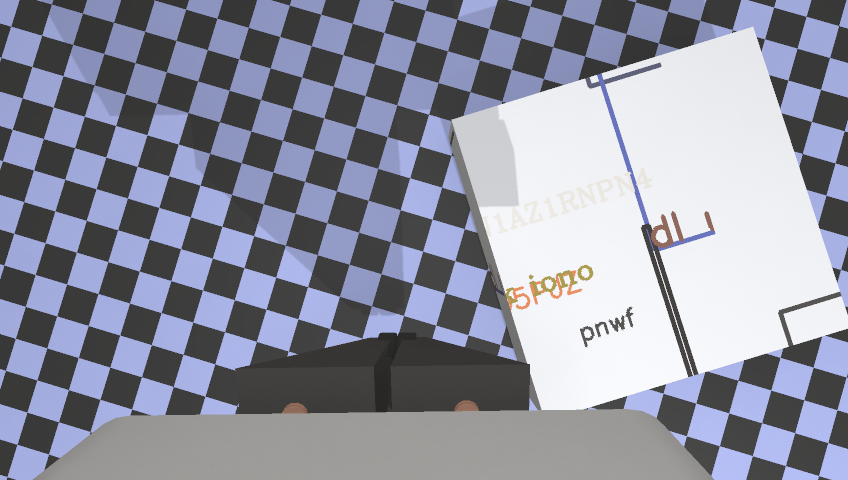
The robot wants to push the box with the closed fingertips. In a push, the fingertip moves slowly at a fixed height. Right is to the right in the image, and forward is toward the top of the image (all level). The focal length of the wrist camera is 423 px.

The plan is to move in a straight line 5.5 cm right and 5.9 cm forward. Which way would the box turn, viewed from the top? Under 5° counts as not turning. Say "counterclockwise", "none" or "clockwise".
clockwise
